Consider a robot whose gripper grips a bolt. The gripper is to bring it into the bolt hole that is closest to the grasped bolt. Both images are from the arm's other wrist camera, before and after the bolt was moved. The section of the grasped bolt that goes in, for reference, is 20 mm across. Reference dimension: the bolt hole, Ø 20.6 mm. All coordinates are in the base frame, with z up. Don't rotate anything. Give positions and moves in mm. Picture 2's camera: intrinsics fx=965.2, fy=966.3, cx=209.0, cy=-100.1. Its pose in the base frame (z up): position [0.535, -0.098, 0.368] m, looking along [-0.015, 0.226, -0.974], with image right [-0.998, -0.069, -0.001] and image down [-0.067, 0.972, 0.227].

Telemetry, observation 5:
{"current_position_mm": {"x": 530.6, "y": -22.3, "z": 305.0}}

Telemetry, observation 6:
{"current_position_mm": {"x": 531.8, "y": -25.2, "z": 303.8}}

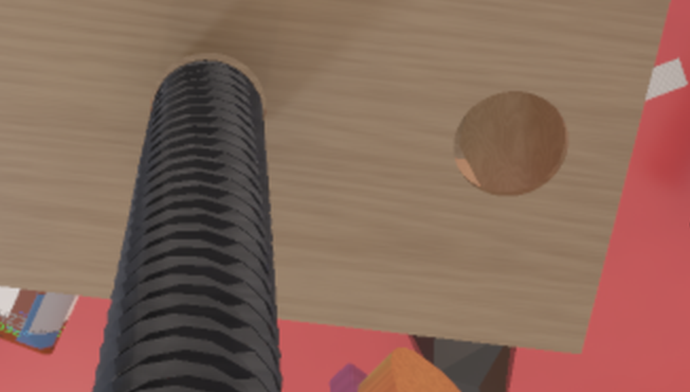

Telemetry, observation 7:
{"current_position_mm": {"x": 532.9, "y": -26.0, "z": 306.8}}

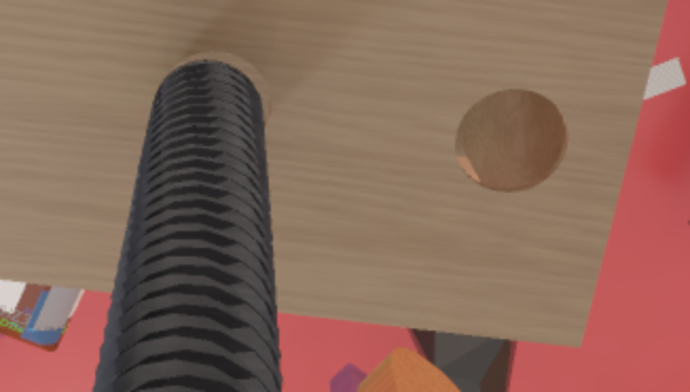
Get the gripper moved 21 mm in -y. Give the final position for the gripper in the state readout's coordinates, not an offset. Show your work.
Now at {"x": 532.9, "y": -26.0, "z": 306.8}
Move by {"x": 0.0, "y": -21.0, "z": 0.0}
x: 532.9 + 0.0 = 532.9
y: -26.0 - 21.0 = -47.0
z: 306.8 + 0.0 = 306.8
Final answer: {"x": 532.9, "y": -47.0, "z": 306.8}
